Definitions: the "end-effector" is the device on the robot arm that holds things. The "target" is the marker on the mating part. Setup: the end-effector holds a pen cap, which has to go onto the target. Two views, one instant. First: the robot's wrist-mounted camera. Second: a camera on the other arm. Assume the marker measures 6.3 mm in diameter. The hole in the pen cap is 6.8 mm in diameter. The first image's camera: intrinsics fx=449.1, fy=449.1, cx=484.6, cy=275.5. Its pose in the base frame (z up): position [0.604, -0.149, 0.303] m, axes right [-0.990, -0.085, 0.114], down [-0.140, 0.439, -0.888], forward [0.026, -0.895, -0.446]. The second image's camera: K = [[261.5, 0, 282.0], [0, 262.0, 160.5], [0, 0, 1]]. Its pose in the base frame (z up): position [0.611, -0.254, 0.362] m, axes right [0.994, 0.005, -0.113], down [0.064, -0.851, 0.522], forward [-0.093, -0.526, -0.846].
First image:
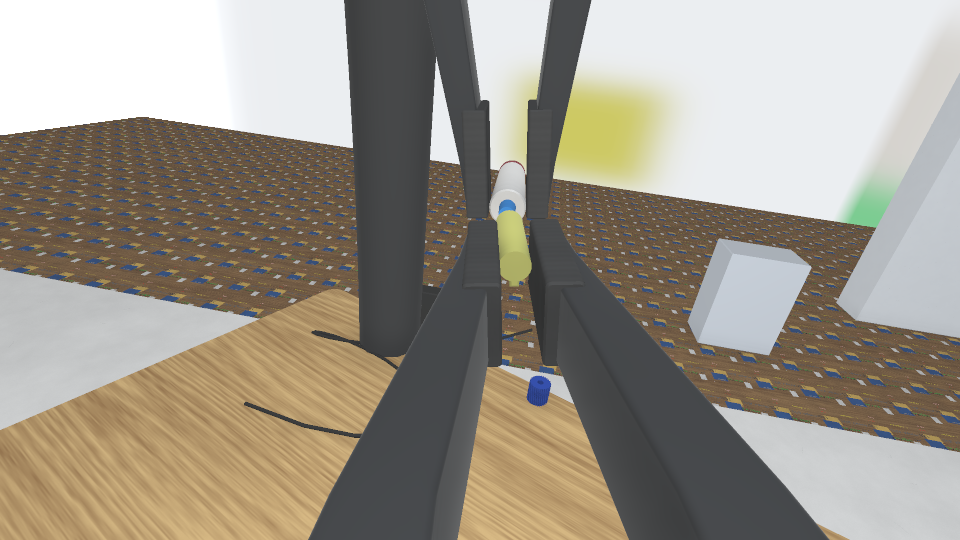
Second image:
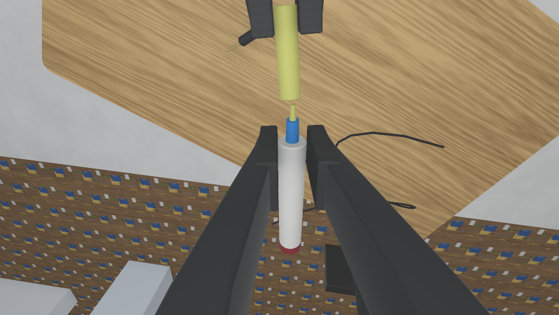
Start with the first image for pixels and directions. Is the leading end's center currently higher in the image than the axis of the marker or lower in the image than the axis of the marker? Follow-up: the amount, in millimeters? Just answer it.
Higher, 0.1 mm
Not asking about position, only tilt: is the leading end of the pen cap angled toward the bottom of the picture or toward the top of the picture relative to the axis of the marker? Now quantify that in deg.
Up, 5°
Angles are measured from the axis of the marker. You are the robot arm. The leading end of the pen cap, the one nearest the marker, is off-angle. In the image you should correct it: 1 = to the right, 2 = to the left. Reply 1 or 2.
1
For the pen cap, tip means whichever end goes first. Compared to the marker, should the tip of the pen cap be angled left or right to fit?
Right.
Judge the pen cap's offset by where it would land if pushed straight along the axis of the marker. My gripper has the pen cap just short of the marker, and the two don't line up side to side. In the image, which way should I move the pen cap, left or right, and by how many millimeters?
Left, 1.2 mm
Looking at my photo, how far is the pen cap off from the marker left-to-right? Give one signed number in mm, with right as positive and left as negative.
+1.2 mm
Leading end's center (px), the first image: x=509, y=222
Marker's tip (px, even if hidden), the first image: x=505, y=220
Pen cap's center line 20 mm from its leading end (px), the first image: x=512, y=246
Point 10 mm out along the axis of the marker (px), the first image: x=504, y=228
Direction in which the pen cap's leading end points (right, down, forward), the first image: [0.00, -0.45, 0.89]
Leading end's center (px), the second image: x=290, y=97
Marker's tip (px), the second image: x=293, y=104
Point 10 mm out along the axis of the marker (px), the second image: x=293, y=81
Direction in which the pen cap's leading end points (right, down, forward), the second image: [0.08, 0.85, 0.51]
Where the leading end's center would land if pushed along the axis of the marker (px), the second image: x=290, y=104
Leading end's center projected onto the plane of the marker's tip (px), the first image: x=509, y=220
